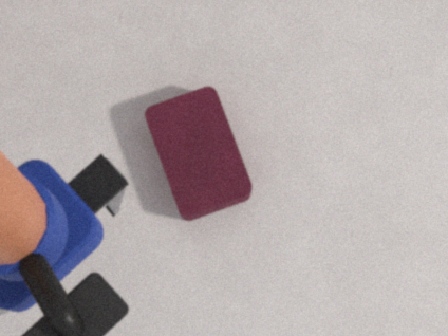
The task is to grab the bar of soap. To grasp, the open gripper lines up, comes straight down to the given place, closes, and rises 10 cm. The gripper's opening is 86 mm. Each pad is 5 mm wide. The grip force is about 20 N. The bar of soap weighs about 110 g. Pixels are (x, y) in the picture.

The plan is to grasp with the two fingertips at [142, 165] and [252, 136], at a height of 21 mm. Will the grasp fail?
No.
